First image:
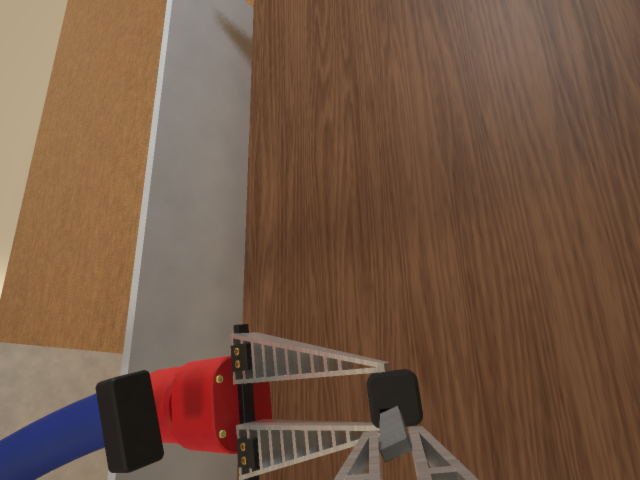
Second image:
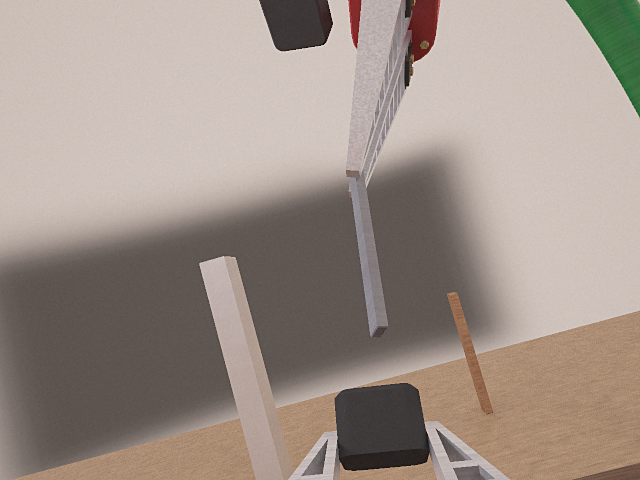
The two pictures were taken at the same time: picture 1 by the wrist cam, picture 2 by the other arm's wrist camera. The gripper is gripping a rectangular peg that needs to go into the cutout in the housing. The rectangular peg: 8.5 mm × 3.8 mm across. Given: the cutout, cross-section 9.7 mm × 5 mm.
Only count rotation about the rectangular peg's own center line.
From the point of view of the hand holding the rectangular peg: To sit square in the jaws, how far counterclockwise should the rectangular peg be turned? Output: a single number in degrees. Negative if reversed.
-18
